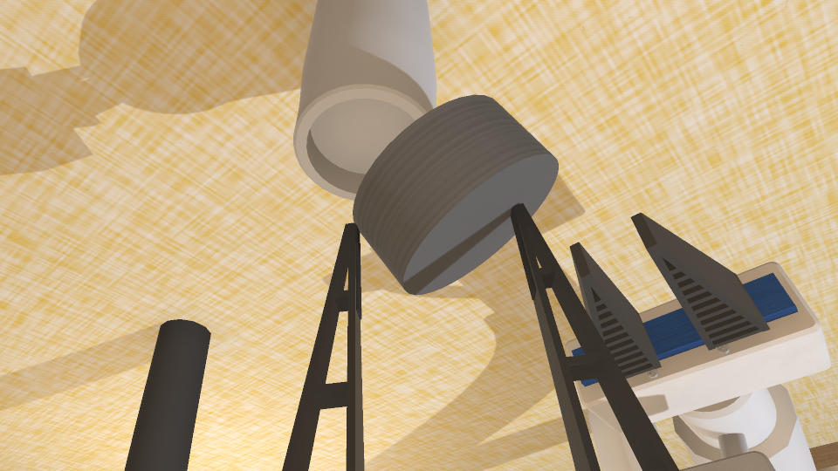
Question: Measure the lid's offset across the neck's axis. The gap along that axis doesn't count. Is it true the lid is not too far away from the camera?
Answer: Yes
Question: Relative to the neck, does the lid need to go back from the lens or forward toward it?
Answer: Back from the lens, 13.2 mm.
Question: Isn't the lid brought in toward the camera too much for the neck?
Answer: Yes
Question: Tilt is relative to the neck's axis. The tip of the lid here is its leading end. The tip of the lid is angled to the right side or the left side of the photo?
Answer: It is angled to the left side.
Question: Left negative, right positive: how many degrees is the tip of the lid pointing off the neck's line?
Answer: -34°
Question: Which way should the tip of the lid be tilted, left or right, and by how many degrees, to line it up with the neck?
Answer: Right, 34 degrees
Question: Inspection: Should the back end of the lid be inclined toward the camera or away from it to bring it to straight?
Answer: The back end should be inclined 14° toward the camera.
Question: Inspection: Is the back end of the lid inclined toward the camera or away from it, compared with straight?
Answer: The back end is inclined 14° away from the camera.
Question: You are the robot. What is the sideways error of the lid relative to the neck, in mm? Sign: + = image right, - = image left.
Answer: +21.5 mm
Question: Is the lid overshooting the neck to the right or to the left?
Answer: right
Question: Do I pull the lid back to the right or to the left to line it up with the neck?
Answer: left
